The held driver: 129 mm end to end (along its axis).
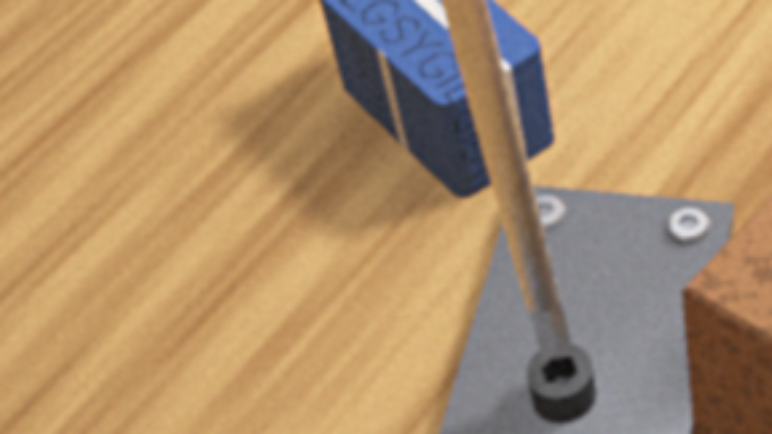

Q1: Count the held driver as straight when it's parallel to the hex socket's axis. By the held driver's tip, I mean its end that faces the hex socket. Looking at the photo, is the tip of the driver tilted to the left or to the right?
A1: To the right.
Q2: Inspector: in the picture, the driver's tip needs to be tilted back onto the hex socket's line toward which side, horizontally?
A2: Left
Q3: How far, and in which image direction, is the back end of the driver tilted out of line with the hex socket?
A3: 3° to the left
